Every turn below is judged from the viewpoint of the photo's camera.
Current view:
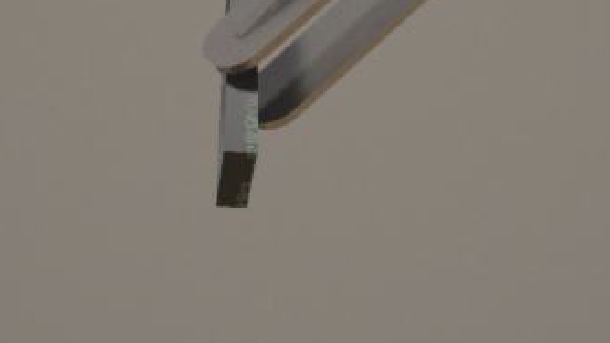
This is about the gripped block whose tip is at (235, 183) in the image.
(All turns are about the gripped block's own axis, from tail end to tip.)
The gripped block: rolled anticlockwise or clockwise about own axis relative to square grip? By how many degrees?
clockwise, 31°

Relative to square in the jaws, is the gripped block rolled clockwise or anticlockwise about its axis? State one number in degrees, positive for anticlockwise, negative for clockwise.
-31
